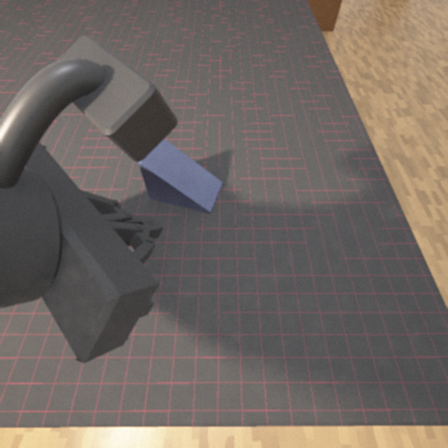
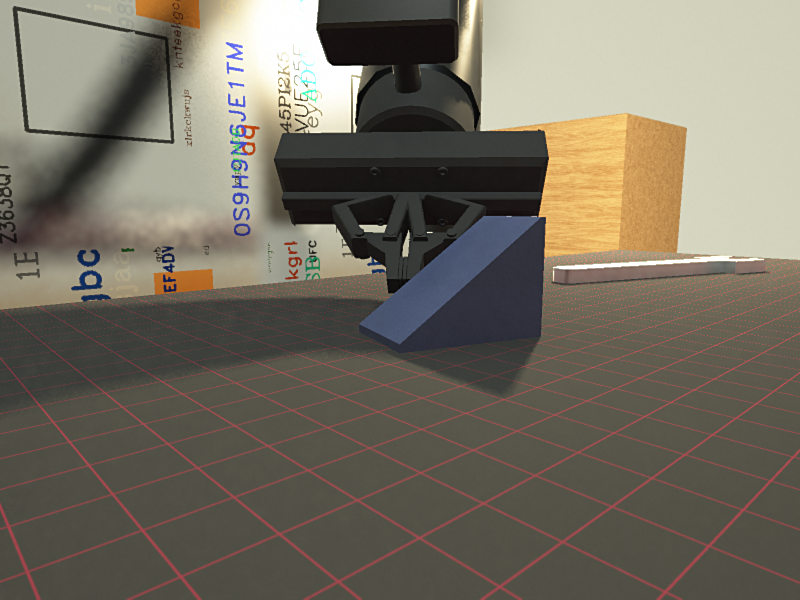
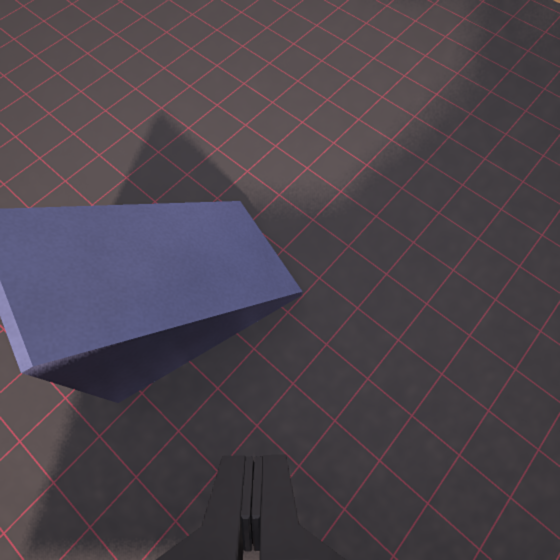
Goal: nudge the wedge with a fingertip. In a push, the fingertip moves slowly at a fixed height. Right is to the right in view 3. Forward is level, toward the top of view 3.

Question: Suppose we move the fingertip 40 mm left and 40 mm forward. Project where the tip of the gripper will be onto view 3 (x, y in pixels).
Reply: (104, 301)

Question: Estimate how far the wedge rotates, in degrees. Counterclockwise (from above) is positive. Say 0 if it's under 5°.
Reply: -37

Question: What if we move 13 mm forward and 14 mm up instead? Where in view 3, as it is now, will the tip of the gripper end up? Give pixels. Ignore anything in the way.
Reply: (250, 403)

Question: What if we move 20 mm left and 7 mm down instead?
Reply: (174, 470)

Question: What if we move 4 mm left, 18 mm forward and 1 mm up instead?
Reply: (240, 388)
